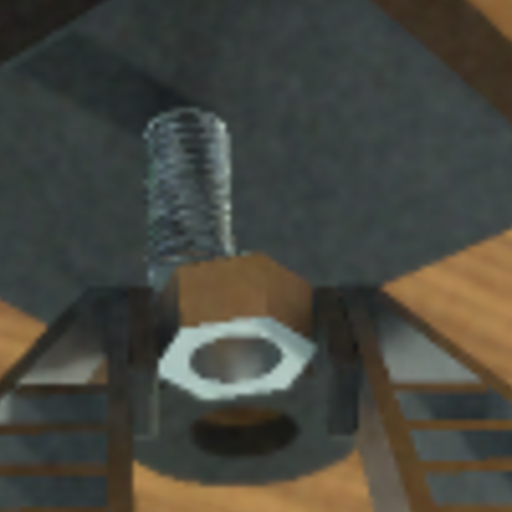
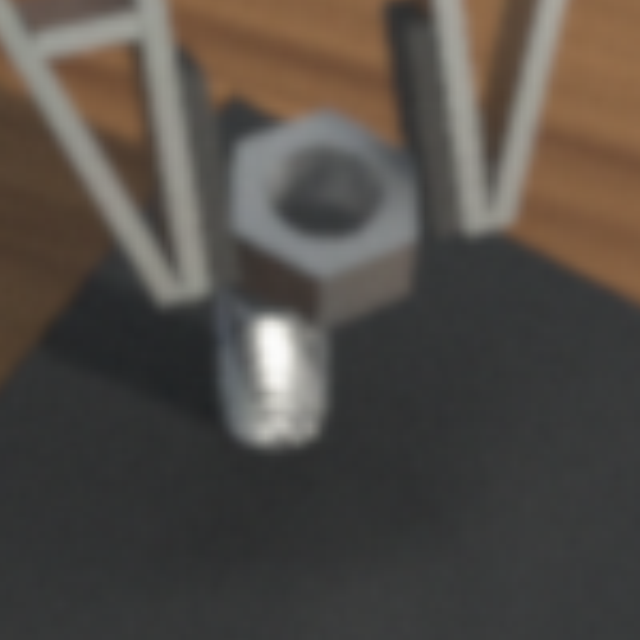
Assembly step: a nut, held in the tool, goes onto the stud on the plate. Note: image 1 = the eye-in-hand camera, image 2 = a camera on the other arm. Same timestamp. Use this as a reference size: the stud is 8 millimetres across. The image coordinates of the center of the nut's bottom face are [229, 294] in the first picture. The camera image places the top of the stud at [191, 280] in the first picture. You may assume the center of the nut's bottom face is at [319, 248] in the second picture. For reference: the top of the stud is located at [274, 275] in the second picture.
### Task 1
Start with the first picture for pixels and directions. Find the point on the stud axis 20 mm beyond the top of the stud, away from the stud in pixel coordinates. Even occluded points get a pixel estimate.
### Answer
[198, 477]
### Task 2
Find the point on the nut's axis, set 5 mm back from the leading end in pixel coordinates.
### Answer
[234, 342]
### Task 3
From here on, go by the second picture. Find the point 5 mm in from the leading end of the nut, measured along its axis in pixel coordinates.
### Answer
[323, 207]
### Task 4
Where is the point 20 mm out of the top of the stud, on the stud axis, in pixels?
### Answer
[278, 109]
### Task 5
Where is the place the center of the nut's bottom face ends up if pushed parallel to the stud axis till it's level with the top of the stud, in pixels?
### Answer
[318, 262]
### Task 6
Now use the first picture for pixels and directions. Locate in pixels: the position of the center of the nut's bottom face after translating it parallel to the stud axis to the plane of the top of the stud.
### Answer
[228, 278]
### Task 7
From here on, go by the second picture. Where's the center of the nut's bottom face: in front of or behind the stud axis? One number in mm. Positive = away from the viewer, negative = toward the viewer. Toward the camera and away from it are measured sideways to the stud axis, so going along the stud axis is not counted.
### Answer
1.3
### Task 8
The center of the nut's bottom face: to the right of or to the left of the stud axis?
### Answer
right
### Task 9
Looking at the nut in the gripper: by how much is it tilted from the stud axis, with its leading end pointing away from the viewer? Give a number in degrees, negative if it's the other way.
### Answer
-1.0
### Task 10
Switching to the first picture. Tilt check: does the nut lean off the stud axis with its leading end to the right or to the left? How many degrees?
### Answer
left, 2.2 degrees
